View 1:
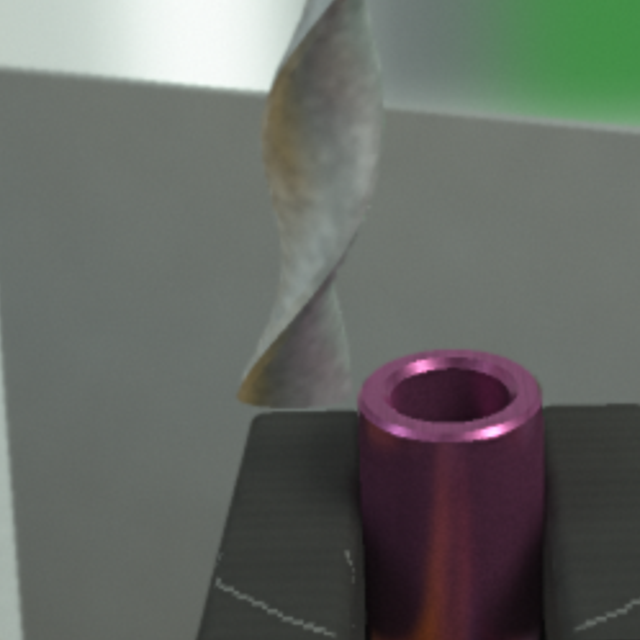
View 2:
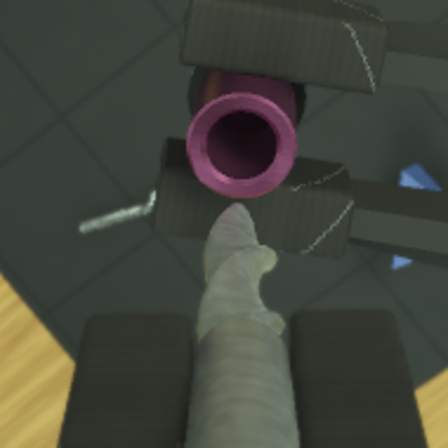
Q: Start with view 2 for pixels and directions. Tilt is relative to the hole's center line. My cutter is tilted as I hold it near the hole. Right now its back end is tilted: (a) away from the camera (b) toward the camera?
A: b
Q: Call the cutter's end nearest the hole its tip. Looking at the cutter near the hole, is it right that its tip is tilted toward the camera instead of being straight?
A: No
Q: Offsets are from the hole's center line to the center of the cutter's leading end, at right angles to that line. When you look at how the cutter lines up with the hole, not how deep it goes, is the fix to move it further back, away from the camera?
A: No
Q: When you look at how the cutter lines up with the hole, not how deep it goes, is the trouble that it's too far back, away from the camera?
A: Yes
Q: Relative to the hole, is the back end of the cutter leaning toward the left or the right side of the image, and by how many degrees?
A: Toward the right side, 2 degrees
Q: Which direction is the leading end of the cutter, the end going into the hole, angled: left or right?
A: left
